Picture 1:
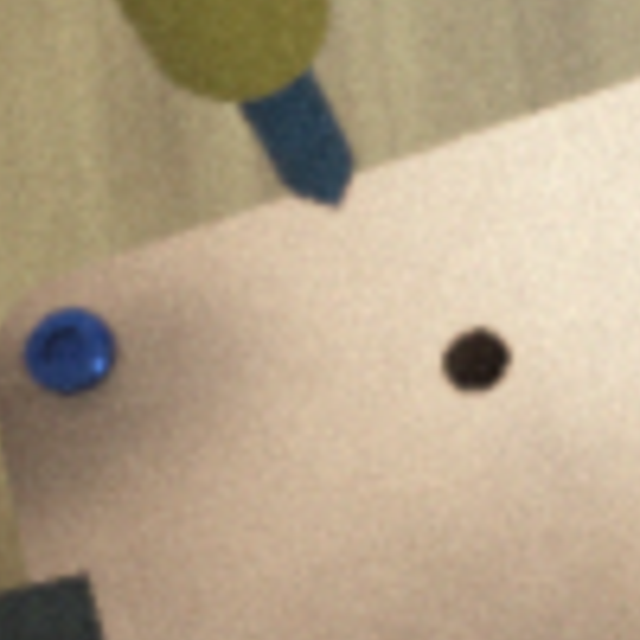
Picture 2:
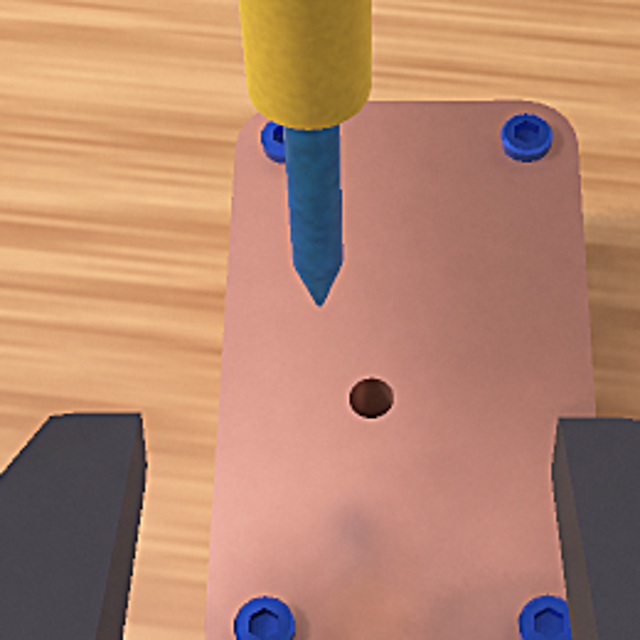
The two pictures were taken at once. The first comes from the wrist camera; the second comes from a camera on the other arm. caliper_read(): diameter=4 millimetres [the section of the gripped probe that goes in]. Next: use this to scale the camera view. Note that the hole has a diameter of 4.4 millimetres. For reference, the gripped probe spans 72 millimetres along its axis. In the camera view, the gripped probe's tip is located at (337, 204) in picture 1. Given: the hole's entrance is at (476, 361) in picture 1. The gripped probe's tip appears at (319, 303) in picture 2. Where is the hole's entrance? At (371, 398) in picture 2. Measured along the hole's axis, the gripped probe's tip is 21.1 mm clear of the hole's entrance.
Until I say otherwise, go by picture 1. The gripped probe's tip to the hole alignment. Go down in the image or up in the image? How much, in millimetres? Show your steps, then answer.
Tip at (337, 204), hole at (476, 361)
Gap along the axis ≈ 21.1 mm
Pushed straight in, it lands at (429, 321)
Its miss has a component of 39.9 px up in the image
Scale that way ≈ 15.42 px/mm
Offset = 39.9 / 15.42 = 2.6 mm
Final answer: Down, 2.6 mm
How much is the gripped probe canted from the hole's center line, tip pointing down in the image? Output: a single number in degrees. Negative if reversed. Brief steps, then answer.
Tip at (337, 204)
20 mm back along its center line: (262, 65)
If it were straight, that would be at (226, 62)
The difference has a component of 1.7 px down in the image
At about 19.06 px/mm, that's 1.7 / 19.06 = 0.1 mm
Its rear end leans asin(0.1 / 20) = 0° that way
Final answer: 0
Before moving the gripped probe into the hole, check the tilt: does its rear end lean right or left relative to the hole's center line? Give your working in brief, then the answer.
Tip at (337, 204)
20 mm back along its center line: (262, 65)
If it were straight, that would be at (226, 62)
The difference has a component of 36.3 px right
At about 20.56 px/mm, that's 36.3 / 20.56 = 1.8 mm
Its rear end leans asin(1.8 / 20) = 5° that way, so its tip points left
Final answer: Right
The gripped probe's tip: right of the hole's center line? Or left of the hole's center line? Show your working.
Tip at (337, 204), hole at (476, 361)
Gap along the axis ≈ 21.1 mm
Pushed straight in, it lands at (429, 321)
Its miss has a component of 51.4 px left
Scale that way ≈ 16.01 px/mm
Offset = 51.4 / 16.01 = 3.2 mm
Final answer: Left
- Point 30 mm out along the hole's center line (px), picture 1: (347, 192)
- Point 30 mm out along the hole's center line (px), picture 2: (358, 222)
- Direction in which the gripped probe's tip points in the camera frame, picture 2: [-0.02, 0.52, 0.86]
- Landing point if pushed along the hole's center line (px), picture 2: (334, 417)
